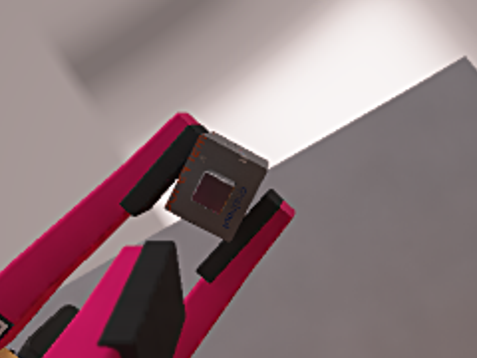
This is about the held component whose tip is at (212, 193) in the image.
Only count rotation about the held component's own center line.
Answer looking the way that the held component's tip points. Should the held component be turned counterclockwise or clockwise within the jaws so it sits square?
Counterclockwise
